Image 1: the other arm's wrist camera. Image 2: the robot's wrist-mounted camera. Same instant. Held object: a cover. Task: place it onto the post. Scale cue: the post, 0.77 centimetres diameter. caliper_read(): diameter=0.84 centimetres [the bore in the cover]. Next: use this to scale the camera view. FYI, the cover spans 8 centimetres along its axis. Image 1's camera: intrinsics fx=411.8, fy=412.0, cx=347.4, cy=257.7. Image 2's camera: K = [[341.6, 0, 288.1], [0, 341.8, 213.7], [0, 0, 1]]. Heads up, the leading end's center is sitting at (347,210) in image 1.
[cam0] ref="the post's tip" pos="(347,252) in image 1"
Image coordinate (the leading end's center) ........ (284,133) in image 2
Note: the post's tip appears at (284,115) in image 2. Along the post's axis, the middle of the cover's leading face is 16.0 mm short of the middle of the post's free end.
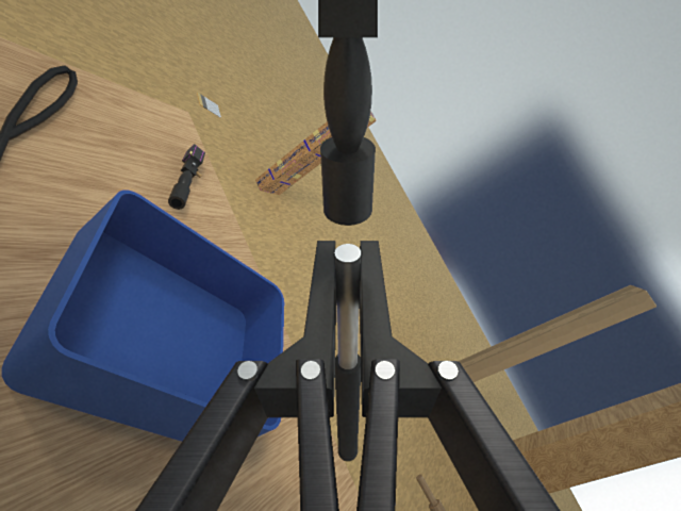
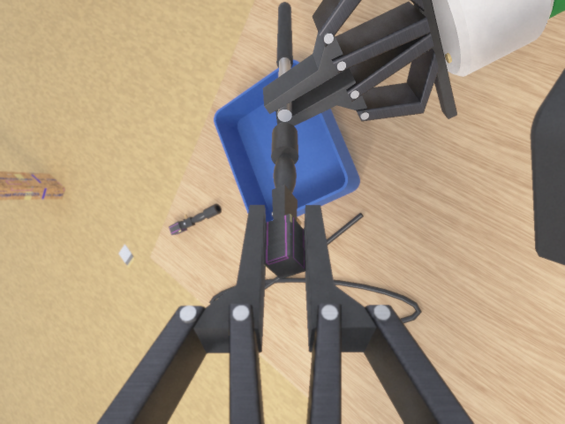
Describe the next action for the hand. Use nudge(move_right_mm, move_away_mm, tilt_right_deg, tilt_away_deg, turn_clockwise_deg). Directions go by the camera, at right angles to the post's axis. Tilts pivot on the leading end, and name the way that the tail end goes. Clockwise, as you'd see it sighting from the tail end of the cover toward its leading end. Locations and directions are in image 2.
nudge(0.0, 0.0, 0, 0, 0)
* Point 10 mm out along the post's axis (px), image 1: (347,227)
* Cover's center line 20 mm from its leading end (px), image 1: (347,143)
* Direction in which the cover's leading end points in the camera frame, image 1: [0.00, 0.71, 0.71]
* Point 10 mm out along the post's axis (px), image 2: (284,126)
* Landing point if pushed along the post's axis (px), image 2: (284,115)
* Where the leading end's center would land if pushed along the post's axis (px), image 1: (347,252)
